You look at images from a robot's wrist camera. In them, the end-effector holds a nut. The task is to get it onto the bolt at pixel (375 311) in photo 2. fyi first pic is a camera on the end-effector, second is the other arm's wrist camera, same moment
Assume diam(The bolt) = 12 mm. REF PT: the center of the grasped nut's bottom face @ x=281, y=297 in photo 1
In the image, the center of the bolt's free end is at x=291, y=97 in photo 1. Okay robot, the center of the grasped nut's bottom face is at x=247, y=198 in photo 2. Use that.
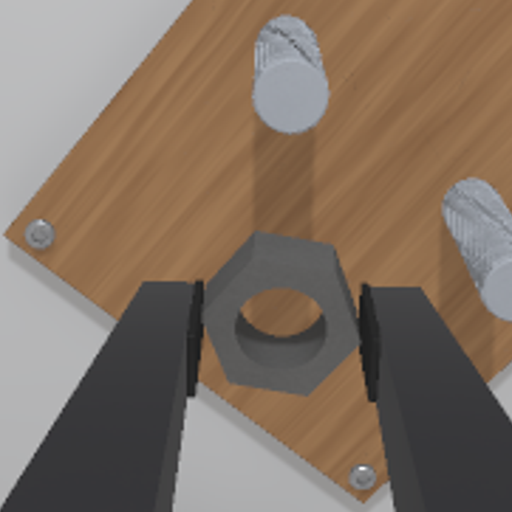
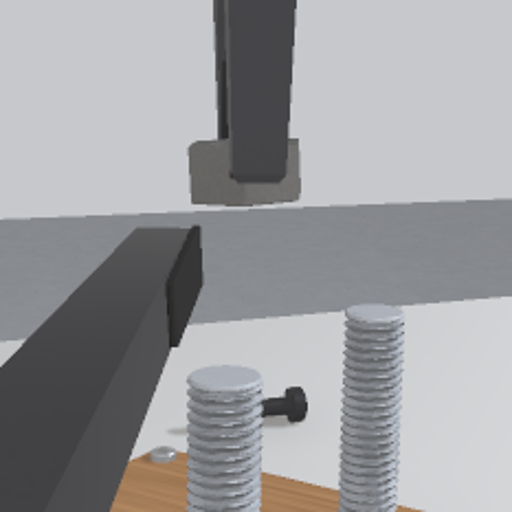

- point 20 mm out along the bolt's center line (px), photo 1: x=293, y=127
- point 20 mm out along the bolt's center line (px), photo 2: x=379, y=208
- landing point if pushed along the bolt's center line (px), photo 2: x=246, y=311
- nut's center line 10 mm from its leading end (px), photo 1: x=281, y=328
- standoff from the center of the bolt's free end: 0.0215 m
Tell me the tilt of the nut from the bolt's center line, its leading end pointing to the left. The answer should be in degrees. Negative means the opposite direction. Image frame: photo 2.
-4
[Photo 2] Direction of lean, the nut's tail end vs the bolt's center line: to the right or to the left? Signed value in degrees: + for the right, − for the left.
-4
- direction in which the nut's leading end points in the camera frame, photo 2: [0.02, 0.98, 0.20]
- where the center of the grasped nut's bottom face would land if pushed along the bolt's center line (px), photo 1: x=280, y=248
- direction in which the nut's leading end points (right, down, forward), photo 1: [0.01, -0.44, 0.90]
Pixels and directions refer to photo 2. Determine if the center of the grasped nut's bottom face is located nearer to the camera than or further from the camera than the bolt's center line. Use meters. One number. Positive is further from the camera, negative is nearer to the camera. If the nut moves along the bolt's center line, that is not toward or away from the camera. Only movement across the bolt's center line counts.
-0.0026
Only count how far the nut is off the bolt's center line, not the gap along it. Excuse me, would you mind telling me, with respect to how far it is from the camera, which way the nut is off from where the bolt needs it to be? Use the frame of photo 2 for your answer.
Too near the camera
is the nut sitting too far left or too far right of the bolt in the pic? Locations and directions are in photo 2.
too far left
